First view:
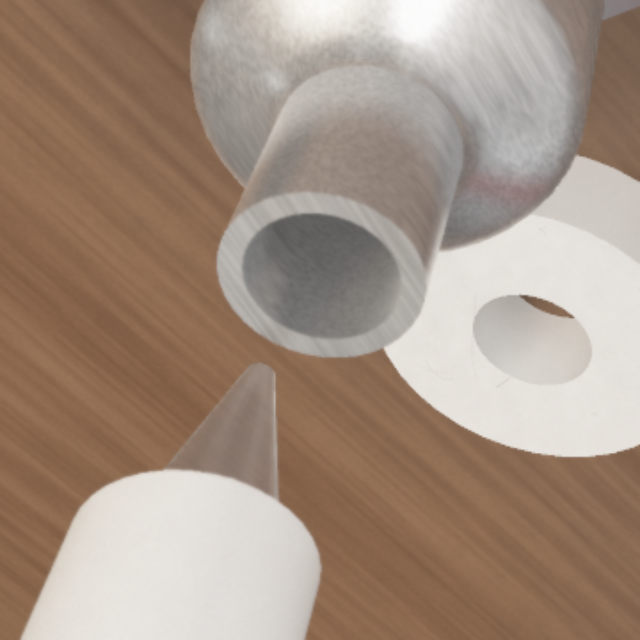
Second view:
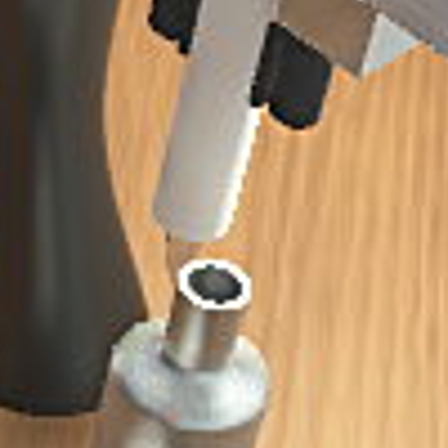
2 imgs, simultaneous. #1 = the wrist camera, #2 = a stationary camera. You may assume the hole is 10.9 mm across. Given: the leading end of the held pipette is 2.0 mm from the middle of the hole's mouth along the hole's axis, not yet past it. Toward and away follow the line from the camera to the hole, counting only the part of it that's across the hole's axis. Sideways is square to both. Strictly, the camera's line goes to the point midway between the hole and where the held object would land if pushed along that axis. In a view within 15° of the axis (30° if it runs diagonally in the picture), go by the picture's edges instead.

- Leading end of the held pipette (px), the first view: [260, 373]
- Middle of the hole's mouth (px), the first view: [322, 277]
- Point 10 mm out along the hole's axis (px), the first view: [287, 373]
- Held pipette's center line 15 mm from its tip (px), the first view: [204, 535]
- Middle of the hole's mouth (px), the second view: [214, 284]
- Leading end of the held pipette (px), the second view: [174, 277]
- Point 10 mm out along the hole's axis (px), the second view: [224, 246]
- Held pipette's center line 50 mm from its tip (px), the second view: [224, 82]
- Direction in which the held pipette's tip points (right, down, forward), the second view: [-0.18, 0.67, 0.72]
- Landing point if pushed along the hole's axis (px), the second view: [172, 285]
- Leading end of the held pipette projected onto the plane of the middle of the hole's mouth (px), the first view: [267, 355]
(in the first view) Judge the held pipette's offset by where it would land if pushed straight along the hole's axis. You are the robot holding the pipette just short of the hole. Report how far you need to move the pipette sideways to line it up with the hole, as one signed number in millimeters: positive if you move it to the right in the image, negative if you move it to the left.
+2 mm
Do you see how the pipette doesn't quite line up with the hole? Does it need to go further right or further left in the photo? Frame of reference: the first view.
It needs to go further right.
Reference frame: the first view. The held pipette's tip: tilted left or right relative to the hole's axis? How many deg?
Left, 1 degree
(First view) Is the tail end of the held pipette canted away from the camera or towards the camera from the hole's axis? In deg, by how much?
0 degrees
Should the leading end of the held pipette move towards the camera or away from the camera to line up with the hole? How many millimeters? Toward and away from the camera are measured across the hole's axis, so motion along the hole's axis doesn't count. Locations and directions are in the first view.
Towards, 8 mm
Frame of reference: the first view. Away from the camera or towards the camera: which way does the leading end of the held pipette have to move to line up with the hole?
Towards
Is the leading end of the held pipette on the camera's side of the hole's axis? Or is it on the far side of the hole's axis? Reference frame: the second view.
Camera's side
